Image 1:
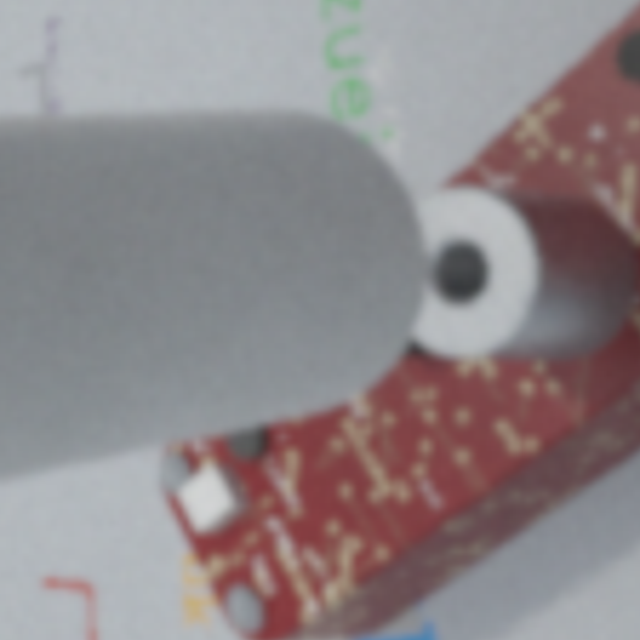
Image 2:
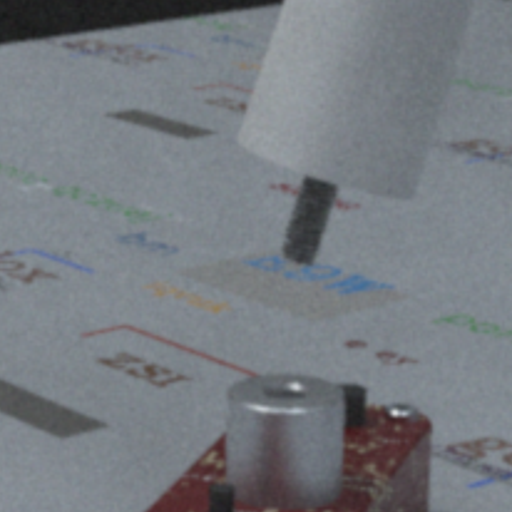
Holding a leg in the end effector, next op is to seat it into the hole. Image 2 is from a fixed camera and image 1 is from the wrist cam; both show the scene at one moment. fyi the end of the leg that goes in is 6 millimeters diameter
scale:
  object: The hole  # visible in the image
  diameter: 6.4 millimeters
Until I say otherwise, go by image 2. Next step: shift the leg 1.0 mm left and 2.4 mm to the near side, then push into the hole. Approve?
No. Tilt the leg's rear end 17 degrees left and 6 degrees to the near side, pivoting on its tip. Then make that move, and guide it straight in.
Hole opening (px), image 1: (458, 272)
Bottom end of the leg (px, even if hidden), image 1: (340, 251)
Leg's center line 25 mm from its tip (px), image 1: (215, 267)
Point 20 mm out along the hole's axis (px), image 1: (321, 266)
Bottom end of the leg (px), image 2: (295, 261)
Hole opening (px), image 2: (285, 391)
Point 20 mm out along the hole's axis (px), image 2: (288, 265)
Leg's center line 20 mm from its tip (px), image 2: (336, 136)
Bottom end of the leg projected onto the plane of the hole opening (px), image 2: (292, 386)
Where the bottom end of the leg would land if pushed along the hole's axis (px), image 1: (477, 258)
